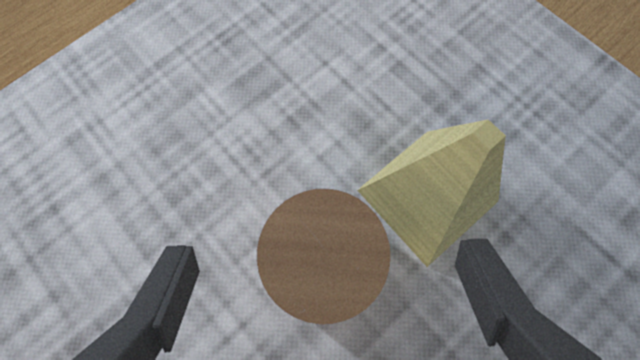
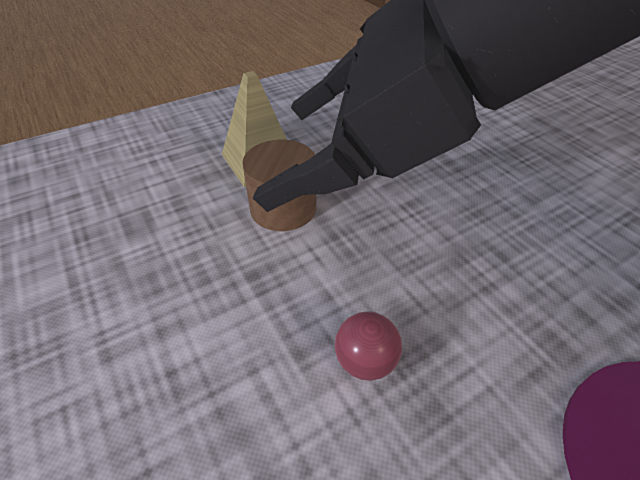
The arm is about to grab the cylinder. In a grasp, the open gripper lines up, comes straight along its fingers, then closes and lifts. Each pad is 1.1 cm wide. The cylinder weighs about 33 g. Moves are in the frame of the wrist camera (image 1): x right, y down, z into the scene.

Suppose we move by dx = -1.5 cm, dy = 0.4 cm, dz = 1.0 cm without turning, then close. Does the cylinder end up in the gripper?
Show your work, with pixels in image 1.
Open fingertips: [159, 262] and [398, 257]
Their height above the table: 3.4 cm
Way in: clear.
The fingers overlap it by 1.2 cm from their tips.
Width at the pads: 4.2 cm
Once gripped, the pads press on it head-on.
Weight: about 33 g
Center of mass: [323, 258]
The pads can hold that.
Answer: Yes
